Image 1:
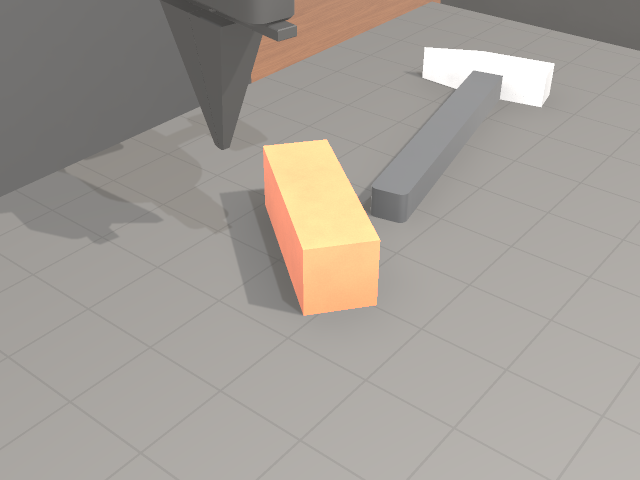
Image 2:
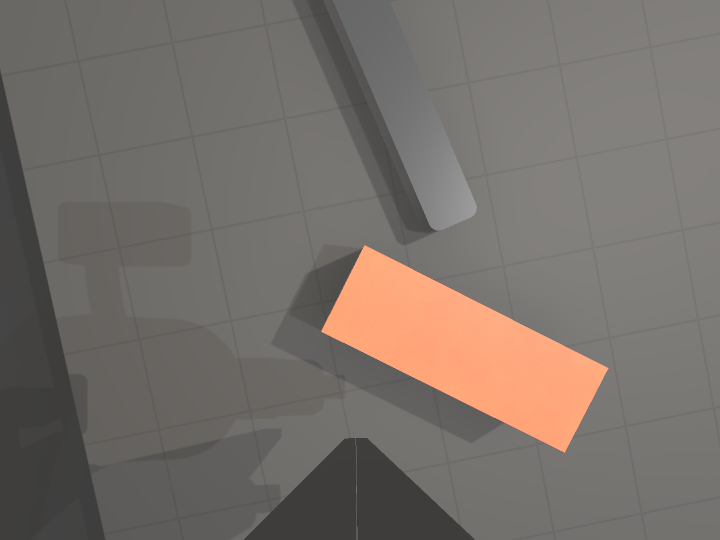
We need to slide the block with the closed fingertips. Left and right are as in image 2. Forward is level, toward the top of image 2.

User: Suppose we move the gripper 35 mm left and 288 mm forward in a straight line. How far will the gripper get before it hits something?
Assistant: All the way
